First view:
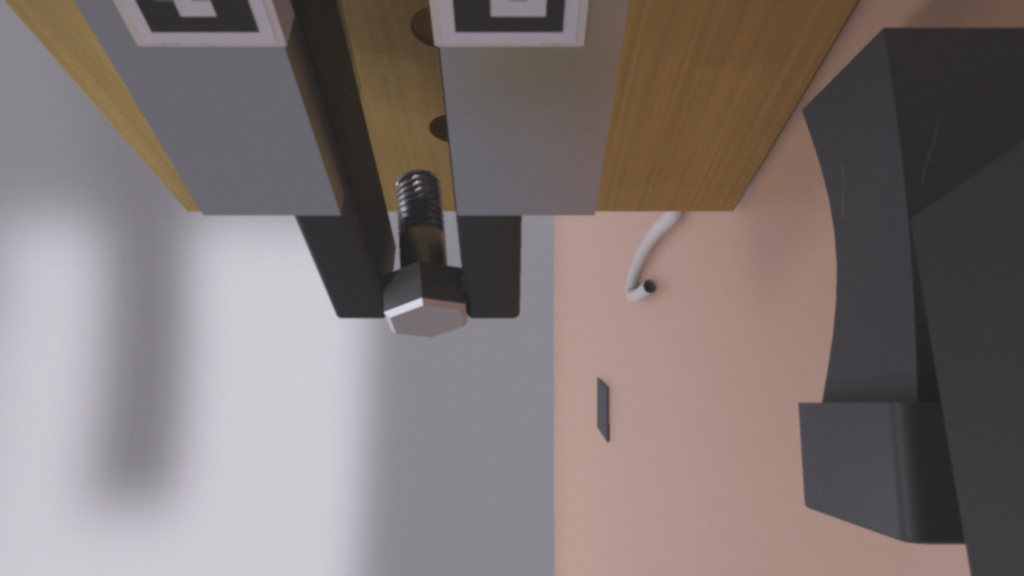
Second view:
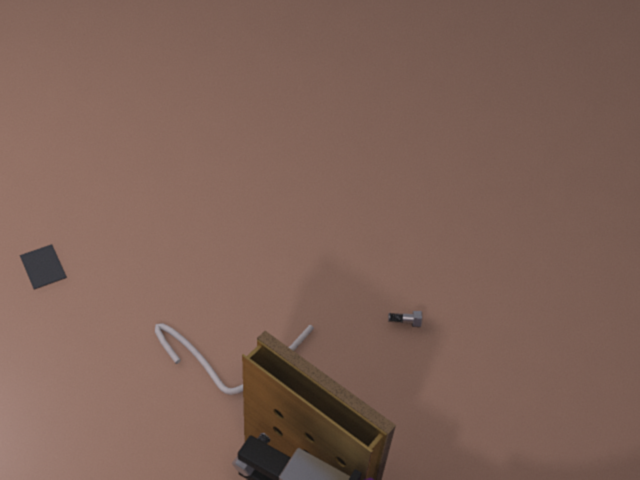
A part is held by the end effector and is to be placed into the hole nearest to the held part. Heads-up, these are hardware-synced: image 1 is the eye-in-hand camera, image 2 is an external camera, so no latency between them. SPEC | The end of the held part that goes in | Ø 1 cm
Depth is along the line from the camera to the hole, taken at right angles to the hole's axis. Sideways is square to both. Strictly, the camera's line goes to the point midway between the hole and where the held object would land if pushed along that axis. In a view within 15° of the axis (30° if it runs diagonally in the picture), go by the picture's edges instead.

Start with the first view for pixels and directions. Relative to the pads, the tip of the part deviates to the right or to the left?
Left
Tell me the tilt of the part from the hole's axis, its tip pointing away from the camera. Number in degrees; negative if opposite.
5
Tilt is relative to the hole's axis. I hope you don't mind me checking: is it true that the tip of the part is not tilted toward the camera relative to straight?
Yes
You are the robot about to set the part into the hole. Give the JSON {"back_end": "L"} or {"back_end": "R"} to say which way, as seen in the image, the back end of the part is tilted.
{"back_end": "R"}
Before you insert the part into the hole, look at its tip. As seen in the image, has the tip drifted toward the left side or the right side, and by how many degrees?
The left side, 6 degrees
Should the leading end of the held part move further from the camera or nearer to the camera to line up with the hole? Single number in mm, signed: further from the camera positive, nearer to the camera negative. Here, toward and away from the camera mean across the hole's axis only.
-2.8
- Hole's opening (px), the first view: [453, 128]
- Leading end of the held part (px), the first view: [418, 181]
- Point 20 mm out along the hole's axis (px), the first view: [450, 207]
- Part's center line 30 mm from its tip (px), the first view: [426, 305]
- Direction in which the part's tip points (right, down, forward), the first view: [-0.11, -0.89, 0.44]
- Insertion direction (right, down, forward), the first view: [0.00, -0.92, 0.39]
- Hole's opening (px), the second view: [277, 431]
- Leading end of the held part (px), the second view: [266, 436]
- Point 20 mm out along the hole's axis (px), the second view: [261, 448]
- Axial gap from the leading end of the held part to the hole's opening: 12.5 mm
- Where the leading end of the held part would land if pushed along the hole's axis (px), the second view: [276, 425]
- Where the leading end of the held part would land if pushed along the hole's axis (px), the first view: [421, 133]
